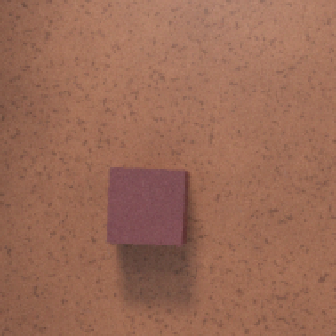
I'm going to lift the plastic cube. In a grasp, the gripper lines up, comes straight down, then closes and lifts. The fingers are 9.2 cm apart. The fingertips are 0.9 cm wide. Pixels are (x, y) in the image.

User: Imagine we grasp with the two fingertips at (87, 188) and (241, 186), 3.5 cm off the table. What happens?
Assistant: It's held firmly, and lifts cleanly.
